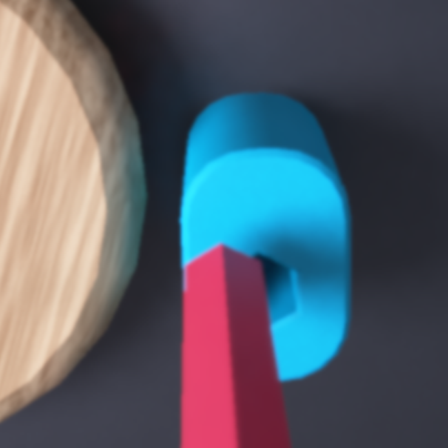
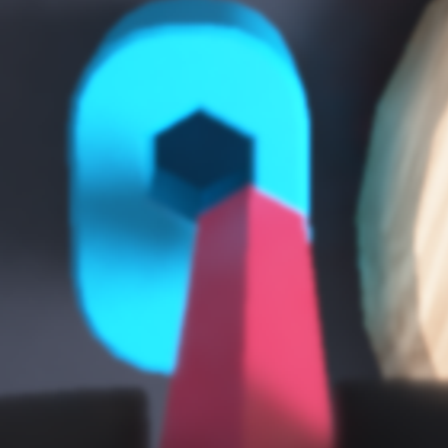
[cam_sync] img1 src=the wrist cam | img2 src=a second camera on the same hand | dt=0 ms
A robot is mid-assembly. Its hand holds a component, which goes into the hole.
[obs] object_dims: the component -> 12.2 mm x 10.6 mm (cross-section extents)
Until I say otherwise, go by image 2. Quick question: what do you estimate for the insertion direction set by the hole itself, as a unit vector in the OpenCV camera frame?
[-0.02, -0.14, 0.99]
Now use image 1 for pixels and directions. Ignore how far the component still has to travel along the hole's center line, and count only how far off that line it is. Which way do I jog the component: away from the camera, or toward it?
away
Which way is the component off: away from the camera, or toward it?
toward
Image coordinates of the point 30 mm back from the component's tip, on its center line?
(233, 412)
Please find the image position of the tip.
(223, 283)
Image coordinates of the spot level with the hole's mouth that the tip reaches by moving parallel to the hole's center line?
(223, 256)
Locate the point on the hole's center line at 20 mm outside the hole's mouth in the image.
(268, 367)
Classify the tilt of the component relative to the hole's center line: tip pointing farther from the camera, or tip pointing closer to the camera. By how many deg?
0°
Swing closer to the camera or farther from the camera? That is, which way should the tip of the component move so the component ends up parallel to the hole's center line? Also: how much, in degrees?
0°
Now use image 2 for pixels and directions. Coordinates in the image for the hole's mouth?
(198, 168)
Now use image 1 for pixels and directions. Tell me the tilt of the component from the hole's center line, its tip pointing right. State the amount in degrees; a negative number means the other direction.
-1
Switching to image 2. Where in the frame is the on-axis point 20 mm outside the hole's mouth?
(195, 210)
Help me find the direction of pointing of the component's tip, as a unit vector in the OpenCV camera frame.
[0.00, -0.14, 0.99]
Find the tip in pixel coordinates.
(252, 245)
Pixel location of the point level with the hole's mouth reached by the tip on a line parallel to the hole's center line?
(251, 225)
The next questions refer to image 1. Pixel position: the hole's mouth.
(260, 294)
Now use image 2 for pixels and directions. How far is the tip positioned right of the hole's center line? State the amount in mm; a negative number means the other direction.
5.5
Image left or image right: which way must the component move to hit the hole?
Image left
